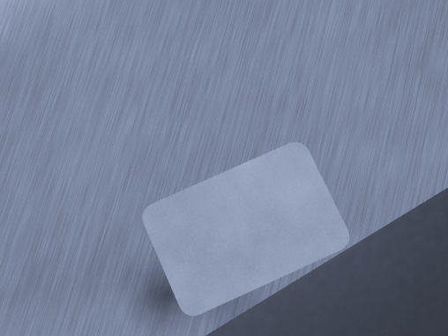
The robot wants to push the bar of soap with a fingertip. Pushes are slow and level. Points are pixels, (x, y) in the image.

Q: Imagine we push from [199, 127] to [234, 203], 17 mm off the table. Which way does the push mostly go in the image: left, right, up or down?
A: down

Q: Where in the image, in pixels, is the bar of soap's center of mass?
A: [242, 228]

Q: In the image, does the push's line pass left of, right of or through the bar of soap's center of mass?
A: Through it

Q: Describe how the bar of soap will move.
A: It slides along with almost no turn.
